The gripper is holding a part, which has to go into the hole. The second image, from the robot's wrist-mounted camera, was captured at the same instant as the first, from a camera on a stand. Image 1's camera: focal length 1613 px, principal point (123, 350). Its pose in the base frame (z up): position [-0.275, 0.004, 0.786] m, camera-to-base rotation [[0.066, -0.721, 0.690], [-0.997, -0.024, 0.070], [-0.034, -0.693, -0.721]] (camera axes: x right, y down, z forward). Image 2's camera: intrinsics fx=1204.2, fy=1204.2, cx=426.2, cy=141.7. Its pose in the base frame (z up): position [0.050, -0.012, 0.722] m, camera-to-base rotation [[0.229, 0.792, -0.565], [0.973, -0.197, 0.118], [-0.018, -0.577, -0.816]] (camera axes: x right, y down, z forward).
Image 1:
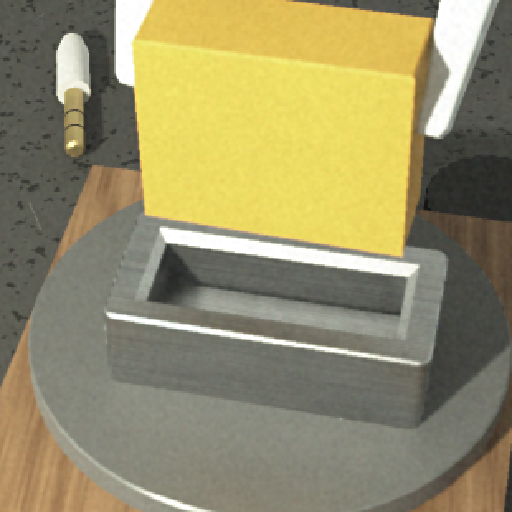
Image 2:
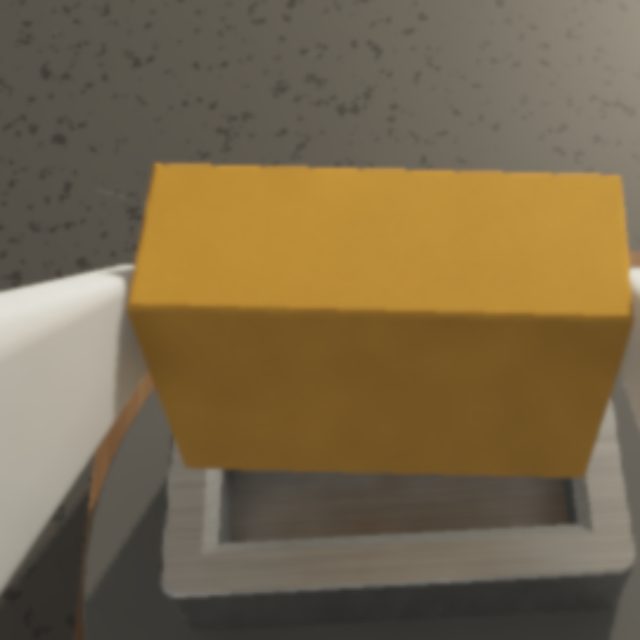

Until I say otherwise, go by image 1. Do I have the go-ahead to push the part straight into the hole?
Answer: Not yet. Swing the part's rear end 2 degrees to the right, pivoting on its leading end. Turn it 4 degrees anticlockwise, as seen from its rear end. Then push it straight in.
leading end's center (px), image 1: (282, 206)
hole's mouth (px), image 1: (277, 282)
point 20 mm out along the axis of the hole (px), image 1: (281, 213)
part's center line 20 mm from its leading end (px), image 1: (282, 132)
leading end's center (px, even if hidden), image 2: (387, 409)
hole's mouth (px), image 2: (395, 466)
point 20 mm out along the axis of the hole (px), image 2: (389, 416)
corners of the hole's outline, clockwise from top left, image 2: (222, 415), (563, 397), (578, 520), (215, 539)
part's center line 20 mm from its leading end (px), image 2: (386, 342)
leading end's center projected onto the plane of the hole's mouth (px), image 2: (394, 465)
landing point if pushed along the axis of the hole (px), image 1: (278, 282)
